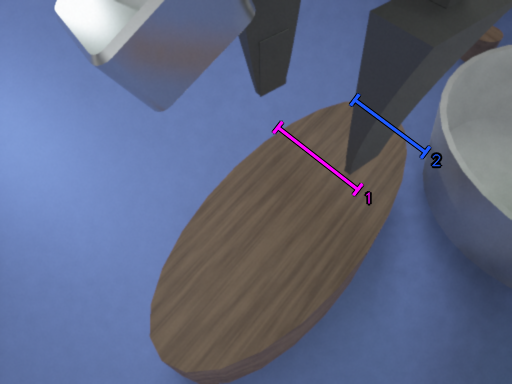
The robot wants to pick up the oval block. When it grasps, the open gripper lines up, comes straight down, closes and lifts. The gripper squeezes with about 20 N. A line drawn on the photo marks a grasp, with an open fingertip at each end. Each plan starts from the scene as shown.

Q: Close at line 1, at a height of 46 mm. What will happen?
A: The fingers miss it, and close on air.

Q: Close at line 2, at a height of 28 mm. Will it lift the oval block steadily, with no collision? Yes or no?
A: No
